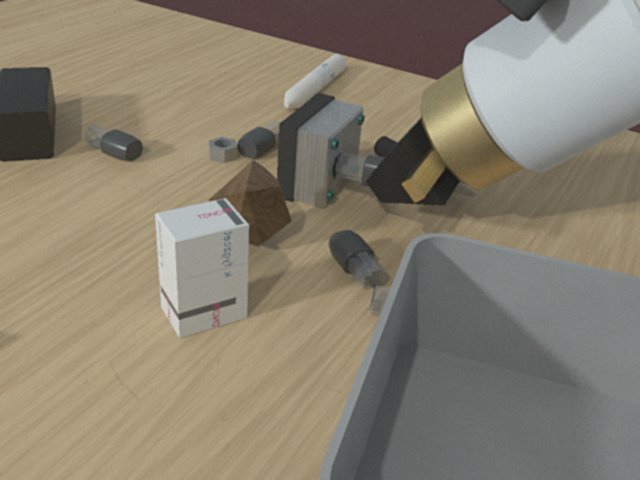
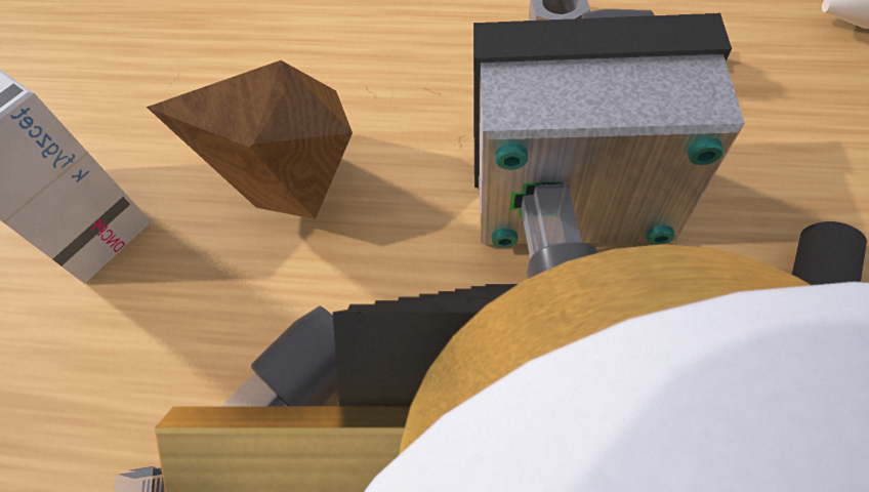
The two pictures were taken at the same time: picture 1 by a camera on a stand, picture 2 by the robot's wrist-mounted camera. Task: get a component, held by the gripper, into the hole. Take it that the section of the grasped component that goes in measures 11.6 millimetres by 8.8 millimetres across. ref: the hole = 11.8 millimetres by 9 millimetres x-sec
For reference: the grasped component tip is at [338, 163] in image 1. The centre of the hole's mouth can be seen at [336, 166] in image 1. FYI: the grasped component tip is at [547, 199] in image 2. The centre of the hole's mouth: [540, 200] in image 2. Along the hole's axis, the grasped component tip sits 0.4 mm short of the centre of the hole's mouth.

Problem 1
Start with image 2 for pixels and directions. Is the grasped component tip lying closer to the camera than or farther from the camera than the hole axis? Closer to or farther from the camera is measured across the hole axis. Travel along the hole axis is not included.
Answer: Closer
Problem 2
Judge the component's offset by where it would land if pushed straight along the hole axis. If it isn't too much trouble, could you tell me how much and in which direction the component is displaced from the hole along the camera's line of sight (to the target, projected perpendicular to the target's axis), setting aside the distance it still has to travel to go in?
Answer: 0.9 mm toward the camera
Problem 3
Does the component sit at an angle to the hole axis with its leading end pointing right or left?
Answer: Left
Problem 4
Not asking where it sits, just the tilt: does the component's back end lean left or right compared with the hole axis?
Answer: Right
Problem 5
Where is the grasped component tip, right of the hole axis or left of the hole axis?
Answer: Right
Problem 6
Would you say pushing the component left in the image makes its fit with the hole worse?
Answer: No
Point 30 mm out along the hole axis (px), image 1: [389, 180]
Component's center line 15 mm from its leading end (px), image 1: [365, 169]
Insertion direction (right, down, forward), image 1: [-0.91, -0.29, 0.31]
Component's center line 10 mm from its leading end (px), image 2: [556, 240]
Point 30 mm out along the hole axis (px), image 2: [552, 332]
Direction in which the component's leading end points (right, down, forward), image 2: [-0.08, -0.87, 0.49]
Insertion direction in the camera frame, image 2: [0.01, -0.87, 0.49]
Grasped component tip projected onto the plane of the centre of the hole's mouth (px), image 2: [547, 197]
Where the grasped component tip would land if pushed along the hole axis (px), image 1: [337, 163]
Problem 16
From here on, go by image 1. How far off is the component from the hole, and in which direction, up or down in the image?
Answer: 1.6 mm up
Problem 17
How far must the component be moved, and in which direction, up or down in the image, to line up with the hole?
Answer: 1.6 mm down
